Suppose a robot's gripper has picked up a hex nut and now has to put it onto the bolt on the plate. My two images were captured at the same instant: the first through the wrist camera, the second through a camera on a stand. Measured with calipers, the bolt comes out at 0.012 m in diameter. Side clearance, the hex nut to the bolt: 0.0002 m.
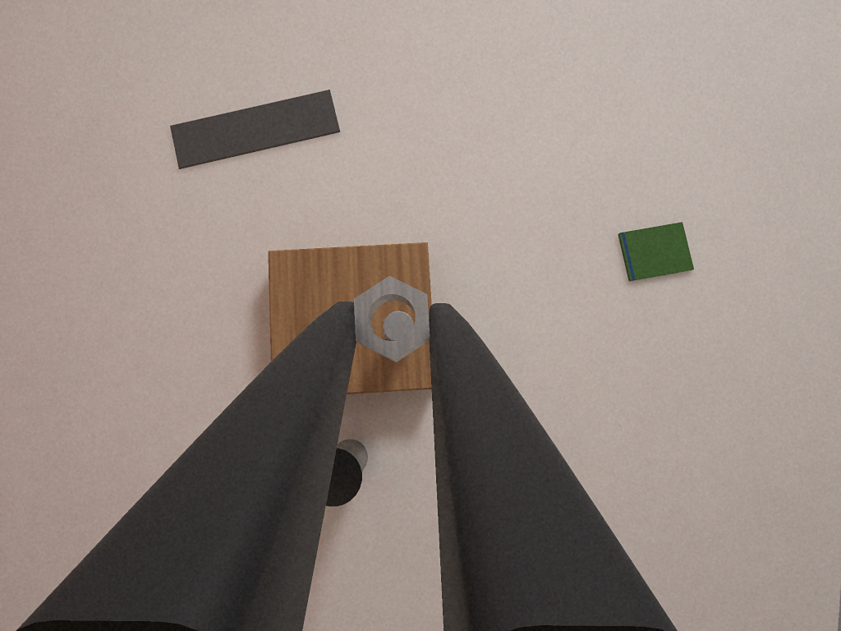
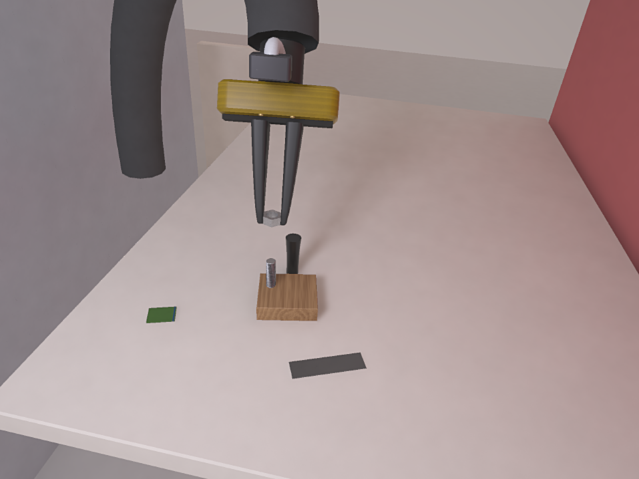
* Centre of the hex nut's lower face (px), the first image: x=394, y=322
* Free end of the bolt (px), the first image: x=398, y=326
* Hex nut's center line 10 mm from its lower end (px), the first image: x=391, y=317
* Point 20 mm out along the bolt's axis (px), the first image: x=397, y=319
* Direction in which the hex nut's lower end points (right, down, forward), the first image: [0.02, 0.14, 0.99]
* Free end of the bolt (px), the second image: x=271, y=260
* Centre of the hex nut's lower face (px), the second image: x=271, y=222
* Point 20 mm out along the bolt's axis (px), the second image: x=271, y=247
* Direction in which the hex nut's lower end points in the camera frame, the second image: [-0.10, 0.82, 0.57]
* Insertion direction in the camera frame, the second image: [-0.06, 0.83, 0.56]
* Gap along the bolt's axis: 51 mm
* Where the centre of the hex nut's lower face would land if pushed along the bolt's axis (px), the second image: x=271, y=258
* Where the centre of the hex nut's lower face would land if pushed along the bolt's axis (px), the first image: x=397, y=338
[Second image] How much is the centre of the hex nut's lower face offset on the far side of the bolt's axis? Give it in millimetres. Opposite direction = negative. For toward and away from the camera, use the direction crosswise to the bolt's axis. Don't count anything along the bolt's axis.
5
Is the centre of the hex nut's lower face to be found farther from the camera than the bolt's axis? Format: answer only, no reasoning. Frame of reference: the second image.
Yes
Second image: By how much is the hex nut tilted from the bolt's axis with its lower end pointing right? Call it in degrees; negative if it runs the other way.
-2
